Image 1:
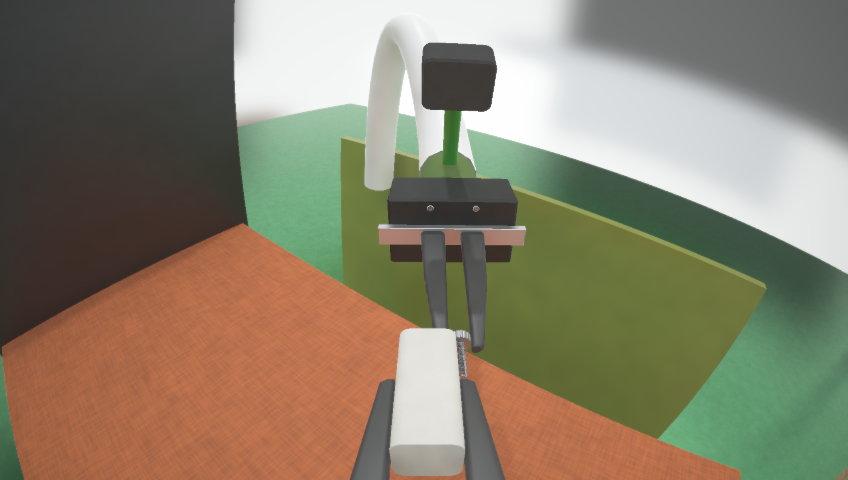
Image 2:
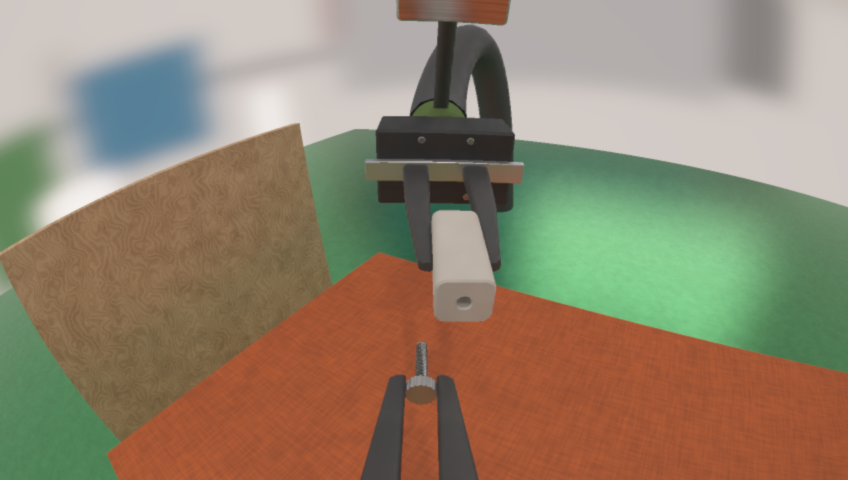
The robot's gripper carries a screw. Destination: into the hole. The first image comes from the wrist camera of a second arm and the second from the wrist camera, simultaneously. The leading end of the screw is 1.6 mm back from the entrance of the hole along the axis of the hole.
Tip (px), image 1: (462, 378)
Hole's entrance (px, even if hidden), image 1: (428, 347)
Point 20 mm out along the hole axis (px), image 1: (428, 318)
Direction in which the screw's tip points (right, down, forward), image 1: [-0.02, 0.52, -0.86]
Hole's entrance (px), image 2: (464, 303)
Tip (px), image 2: (421, 345)
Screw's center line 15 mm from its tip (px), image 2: (421, 371)
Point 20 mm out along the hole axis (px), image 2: (469, 340)
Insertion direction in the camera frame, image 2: [-0.01, -0.52, 0.85]
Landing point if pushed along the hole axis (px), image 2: (421, 342)
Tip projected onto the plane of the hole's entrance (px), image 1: (462, 381)

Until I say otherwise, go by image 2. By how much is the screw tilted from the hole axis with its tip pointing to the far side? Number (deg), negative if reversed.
4.5

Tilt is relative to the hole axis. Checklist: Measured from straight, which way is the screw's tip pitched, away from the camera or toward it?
The tip is pitched 4.5° away from the camera.

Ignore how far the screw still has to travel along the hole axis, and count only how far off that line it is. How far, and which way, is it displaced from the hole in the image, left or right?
18 mm left

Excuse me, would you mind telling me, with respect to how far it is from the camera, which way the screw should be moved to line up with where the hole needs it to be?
Nearer the camera

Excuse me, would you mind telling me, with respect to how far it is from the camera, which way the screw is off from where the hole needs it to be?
Too far from the camera

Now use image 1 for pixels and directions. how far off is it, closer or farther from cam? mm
farther, 24 mm

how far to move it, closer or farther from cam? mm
closer, 24 mm
